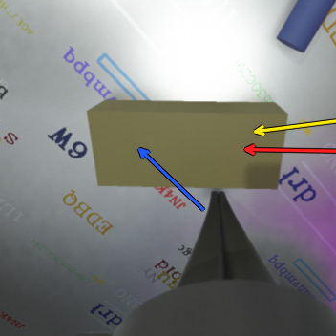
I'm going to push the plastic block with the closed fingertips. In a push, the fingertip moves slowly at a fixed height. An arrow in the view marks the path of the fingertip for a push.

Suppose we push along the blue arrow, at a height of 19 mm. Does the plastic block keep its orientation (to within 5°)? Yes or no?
No
